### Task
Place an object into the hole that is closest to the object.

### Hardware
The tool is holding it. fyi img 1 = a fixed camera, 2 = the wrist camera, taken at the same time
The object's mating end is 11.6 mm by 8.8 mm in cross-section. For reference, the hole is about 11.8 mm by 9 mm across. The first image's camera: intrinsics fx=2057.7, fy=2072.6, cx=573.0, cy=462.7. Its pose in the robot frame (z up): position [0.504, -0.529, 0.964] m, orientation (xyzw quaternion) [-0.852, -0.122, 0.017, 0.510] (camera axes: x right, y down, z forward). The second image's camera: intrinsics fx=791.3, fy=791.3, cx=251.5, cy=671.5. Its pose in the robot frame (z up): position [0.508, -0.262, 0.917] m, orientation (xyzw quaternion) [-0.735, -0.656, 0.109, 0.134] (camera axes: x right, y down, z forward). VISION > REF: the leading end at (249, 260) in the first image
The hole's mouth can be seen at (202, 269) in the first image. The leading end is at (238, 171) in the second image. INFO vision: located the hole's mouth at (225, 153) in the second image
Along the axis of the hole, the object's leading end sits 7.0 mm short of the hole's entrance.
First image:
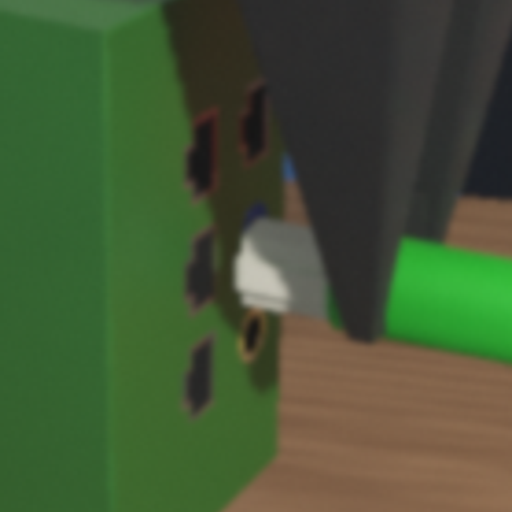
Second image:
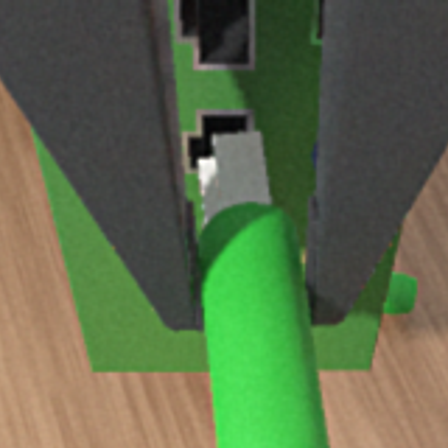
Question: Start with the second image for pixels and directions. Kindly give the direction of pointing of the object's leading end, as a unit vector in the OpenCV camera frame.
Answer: [-0.10, -0.94, 0.33]

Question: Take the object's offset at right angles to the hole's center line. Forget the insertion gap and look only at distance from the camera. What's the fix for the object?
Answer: Move it away from the camera.

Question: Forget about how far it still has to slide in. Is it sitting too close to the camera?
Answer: Yes

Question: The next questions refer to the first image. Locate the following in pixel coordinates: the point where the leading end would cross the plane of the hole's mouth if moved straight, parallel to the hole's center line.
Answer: (208, 250)

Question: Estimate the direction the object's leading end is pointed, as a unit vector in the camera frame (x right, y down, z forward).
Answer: [-0.97, -0.20, 0.17]

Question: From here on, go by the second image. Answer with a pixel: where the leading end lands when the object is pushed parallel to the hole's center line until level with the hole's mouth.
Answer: (237, 137)

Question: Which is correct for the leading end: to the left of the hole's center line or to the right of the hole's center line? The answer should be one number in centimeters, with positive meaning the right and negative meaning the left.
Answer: 0.19

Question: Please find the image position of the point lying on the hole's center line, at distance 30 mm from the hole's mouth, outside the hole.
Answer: (226, 308)

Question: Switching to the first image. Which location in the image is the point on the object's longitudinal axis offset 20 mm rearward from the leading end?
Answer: (371, 284)

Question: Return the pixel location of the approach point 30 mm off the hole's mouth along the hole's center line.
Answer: (380, 311)

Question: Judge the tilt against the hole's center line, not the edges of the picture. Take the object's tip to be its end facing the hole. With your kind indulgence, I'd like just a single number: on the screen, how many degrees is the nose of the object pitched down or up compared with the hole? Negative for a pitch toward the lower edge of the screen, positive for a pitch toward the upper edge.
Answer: -2°

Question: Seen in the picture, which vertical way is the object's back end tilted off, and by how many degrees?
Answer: Up, 2°

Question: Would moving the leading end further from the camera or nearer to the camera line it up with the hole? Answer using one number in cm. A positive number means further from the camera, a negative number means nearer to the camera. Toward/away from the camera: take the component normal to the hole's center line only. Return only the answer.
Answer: -0.06

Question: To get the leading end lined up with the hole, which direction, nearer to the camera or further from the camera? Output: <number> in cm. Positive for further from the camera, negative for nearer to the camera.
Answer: -0.06
